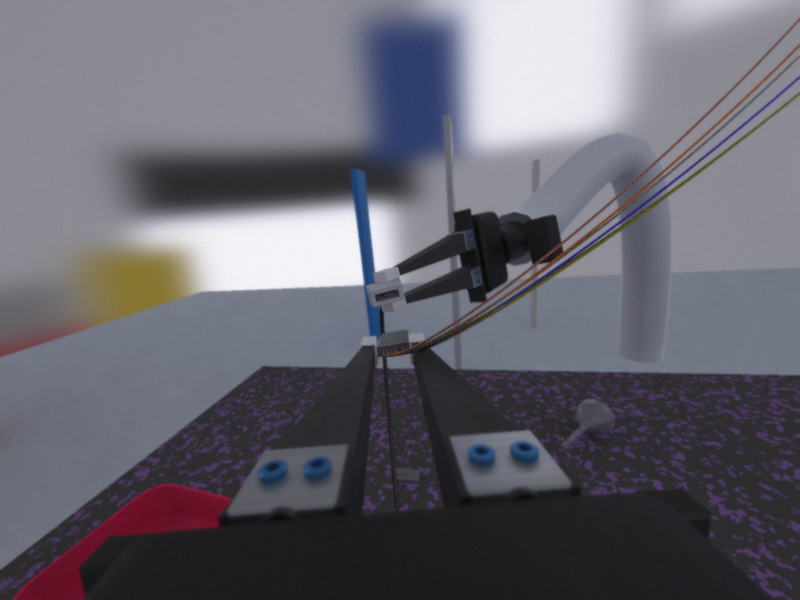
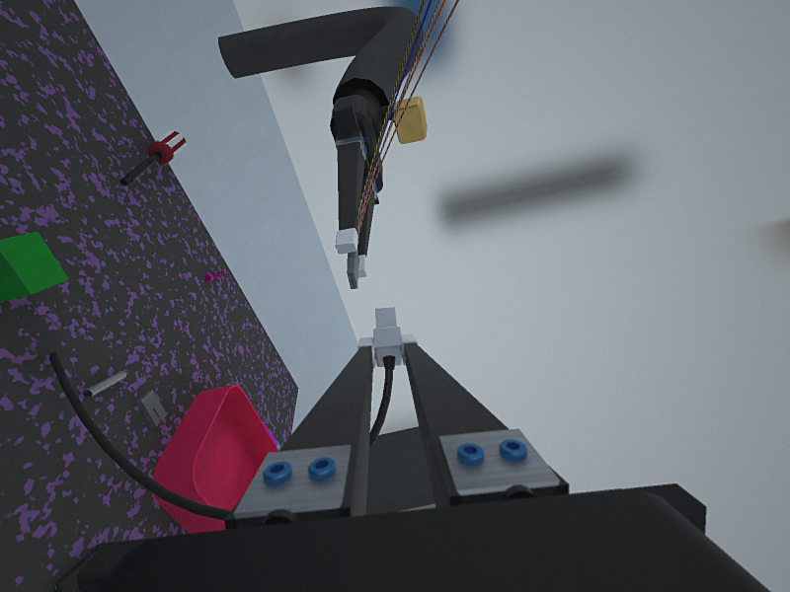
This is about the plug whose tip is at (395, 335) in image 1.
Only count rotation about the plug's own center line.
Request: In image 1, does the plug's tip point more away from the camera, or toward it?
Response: Away
